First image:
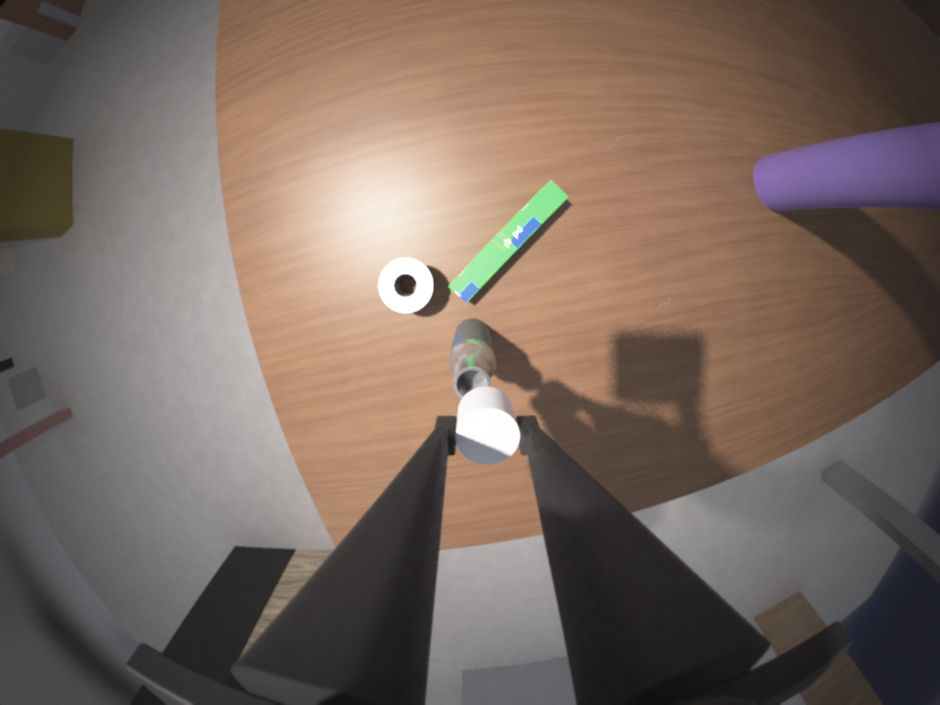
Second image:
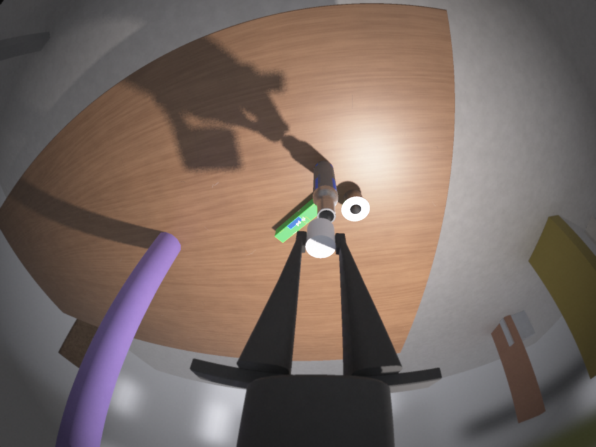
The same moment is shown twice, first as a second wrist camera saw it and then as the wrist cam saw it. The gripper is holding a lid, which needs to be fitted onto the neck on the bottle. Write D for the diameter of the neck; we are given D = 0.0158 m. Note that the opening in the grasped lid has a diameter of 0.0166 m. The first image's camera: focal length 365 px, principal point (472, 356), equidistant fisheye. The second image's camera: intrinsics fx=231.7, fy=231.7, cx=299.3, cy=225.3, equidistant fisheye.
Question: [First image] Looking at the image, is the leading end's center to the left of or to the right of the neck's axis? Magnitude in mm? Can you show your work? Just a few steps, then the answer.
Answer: Leading end at (485, 412), neck at (471, 384)
Gap along the axis ≈ 21.6 mm
Pushed straight on, it lands at (483, 391)
Its miss has a component of 11.7 px to the right
Scale that way ≈ 2.39 px/mm
Offset = 11.7 / 2.39 = 4.9 mm
So: Right, 4.9 mm

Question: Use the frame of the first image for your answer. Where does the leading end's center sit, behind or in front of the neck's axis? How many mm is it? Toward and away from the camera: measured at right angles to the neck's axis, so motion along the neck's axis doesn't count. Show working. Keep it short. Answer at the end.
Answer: The first image: leading end at (485, 412), neck at (471, 384)
The second image: leading end at (320, 229), neck at (326, 216)
Let g be the gap along the axis, d the offset away from the first image's camera, and s the offset to the right in the first image
s ≈ 4.9 mm
In the first image it looks 9.9 mm out along the axis: 0.33 g + 0.94 d - 0.05 s = 9.9
In the second image it looks 9.0 mm out along the axis: 0.55 g - 0.83 d - 0.07 s = 9.0
Solving: g = 21.8 mm, d = 3.2 mm
So: Behind, 3.2 mm
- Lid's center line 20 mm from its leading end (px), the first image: (487, 437)
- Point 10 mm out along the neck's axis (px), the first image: (471, 393)
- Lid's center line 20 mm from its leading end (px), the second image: (320, 246)
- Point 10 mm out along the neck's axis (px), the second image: (326, 223)
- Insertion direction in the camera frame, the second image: [0.07, -0.58, 0.81]
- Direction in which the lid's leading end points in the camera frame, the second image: [0.07, -0.58, 0.81]
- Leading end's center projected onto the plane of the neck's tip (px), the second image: (320, 213)

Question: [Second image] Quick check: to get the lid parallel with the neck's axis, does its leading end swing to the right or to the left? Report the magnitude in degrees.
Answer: 0°
